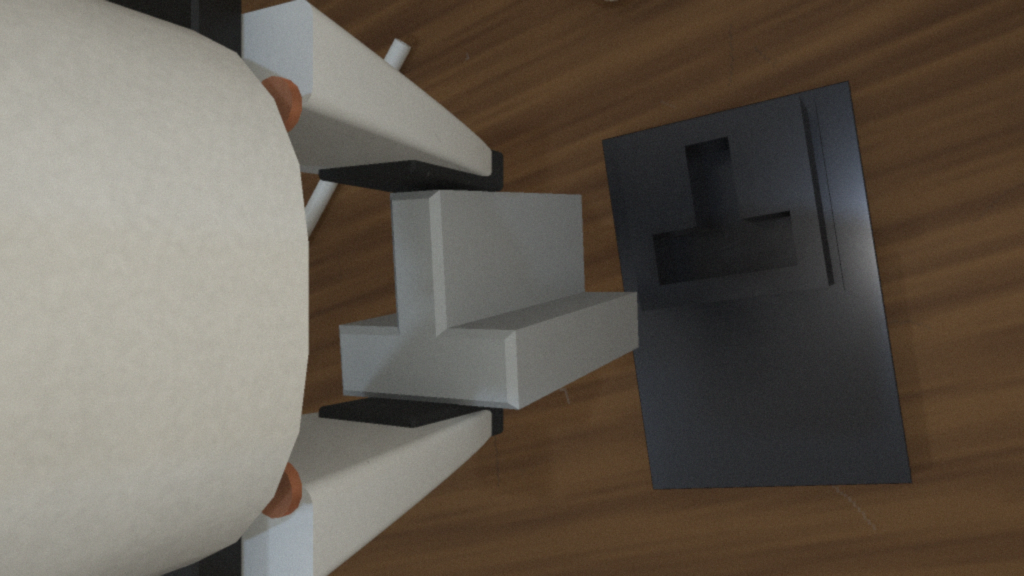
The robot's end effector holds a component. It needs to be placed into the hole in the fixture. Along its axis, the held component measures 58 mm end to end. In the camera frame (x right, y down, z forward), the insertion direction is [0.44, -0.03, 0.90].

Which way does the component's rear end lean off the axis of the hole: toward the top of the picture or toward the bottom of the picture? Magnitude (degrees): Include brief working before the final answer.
Tip at [566, 270]
50 mm back along its center line: [442, 293]
If it were straight, that would be at [446, 274]
The difference has a component of 19.0 px toward the bottom of the picture
At about 6.29 px/mm, that's 19.0 / 6.29 = 3.0 mm
Its rear end leans asin(3.0 / 50) = 3° that way, so its tip points toward the top of the picture
Final answer: 3 degrees down
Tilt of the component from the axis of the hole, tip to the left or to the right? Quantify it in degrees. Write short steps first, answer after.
Tip at [566, 270]
50 mm back along its center line: [442, 293]
If it were straight, that would be at [446, 274]
The difference has a component of 4.1 px to the left
At about 5.4 px/mm, that's 4.1 / 5.4 = 0.8 mm
Its rear end leans asin(0.8 / 50) = 1° that way, so its tip points to the right
Final answer: 1 degree right
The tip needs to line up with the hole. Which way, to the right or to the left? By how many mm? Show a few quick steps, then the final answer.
Tip at [566, 270], hole at [716, 208]
Gap along the axis ≈ 38.6 mm
Pushed straight in, it lands at [622, 268]
Its miss has a component of 92.7 px to the left
Scale that way ≈ 3.87 px/mm
Offset = 92.7 / 3.87 = 24.0 mm
Final answer: 24.0 mm right
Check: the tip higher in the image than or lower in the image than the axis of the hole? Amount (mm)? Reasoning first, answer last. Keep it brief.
Tip at [566, 270], hole at [716, 208]
Gap along the axis ≈ 38.6 mm
Pushed straight in, it lands at [622, 268]
Its miss has a component of 59.0 px toward the bottom of the picture
Scale that way ≈ 3.93 px/mm
Offset = 59.0 / 3.93 = 15.0 mm
Final answer: 15.0 mm lower
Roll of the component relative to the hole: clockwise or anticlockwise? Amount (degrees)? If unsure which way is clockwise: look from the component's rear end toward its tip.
8 degrees clockwise
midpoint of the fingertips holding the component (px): [459, 292]
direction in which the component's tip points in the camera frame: [0.46, -0.09, 0.88]
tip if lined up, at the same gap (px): [676, 197]
